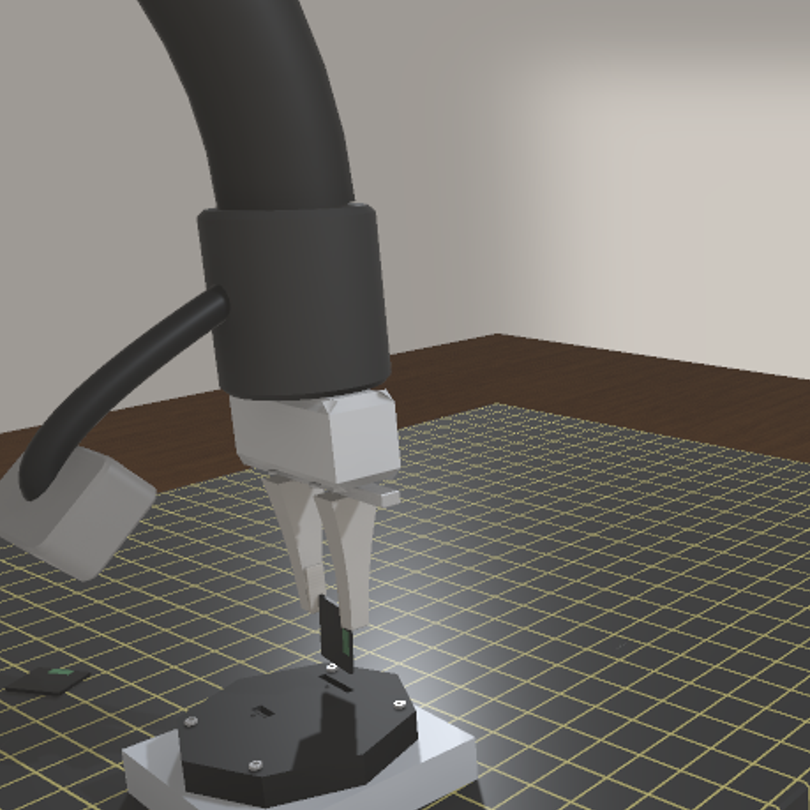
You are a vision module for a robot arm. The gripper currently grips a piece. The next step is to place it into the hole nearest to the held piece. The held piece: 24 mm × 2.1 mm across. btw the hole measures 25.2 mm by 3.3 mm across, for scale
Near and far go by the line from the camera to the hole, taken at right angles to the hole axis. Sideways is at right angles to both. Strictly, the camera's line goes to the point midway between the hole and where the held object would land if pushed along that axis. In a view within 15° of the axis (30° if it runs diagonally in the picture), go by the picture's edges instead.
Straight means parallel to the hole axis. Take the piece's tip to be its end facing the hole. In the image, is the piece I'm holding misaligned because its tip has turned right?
No
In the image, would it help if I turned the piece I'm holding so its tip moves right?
Yes
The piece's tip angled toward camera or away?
away
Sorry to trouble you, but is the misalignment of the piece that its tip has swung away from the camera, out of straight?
Yes
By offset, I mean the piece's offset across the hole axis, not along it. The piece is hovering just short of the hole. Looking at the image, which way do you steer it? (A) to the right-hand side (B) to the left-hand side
B
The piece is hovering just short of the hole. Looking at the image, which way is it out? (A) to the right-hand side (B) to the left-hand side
A
